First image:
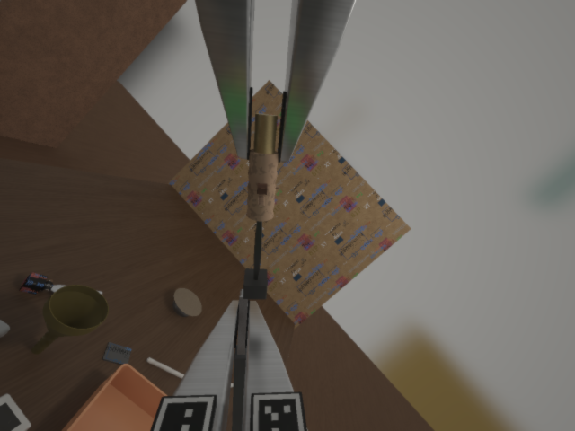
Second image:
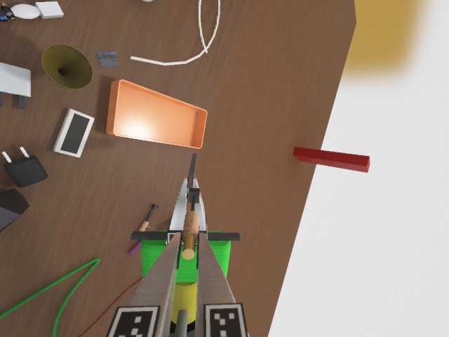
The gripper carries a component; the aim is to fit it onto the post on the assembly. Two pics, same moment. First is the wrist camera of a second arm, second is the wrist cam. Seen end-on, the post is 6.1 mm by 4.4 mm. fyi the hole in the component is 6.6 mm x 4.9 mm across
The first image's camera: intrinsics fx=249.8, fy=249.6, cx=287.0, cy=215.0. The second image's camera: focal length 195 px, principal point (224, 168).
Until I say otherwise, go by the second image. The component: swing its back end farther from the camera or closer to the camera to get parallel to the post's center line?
Closer
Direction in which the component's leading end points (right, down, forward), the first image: [-0.10, 0.91, 0.41]
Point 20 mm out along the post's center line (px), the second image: (187, 200)
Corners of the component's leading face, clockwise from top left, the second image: (189, 187), (199, 188), (199, 199), (188, 198)
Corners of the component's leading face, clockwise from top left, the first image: (244, 281), (266, 282), (266, 299), (242, 299)
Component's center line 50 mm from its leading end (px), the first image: (261, 199)
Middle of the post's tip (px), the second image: (189, 191)
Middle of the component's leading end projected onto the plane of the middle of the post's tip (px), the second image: (194, 192)
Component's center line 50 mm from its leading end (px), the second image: (191, 222)
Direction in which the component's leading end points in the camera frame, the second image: [-0.10, -0.36, 0.93]
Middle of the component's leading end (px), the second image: (194, 193)
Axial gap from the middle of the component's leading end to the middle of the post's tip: 2.0 mm
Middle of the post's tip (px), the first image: (244, 292)
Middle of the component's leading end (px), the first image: (255, 290)
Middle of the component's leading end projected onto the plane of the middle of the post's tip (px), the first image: (254, 293)
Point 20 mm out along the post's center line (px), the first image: (245, 258)
